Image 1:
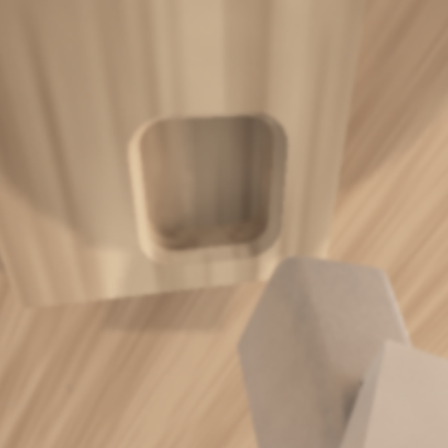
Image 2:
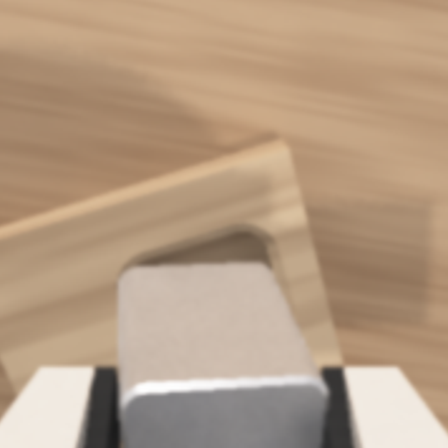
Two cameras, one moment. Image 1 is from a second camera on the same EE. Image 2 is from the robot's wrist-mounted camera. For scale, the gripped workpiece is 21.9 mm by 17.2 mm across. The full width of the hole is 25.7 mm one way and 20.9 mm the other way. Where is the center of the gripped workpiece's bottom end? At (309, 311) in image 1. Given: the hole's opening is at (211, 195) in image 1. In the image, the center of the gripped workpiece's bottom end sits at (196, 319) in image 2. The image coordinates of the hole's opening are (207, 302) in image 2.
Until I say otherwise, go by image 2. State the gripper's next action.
Tilt the gripped workpiece's rear end 3° left and 3° closer to the camera, pivoting on its tip. Twist it 17° counterclockwise, as seen from its rear end. Shift the gripped workpiece 2 mm right and 8 mm farther from the camera. Then guide it straight in.
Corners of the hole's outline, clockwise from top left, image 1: (138, 128), (278, 121), (269, 248), (153, 260)
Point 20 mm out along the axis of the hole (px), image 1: (239, 281)
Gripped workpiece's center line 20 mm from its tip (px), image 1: (340, 425)
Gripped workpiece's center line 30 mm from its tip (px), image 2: (221, 433)
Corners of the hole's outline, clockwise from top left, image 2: (120, 270), (261, 227), (290, 333), (158, 371)
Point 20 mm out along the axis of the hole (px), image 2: (213, 348)
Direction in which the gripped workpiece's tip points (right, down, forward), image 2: [-0.12, -0.47, 0.88]
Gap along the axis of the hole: 28 mm
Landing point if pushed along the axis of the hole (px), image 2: (192, 258)
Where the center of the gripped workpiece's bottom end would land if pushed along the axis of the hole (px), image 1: (263, 190)

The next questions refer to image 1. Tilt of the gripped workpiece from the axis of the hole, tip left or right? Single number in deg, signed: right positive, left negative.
4

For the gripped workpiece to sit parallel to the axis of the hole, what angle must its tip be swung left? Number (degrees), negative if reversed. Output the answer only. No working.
4
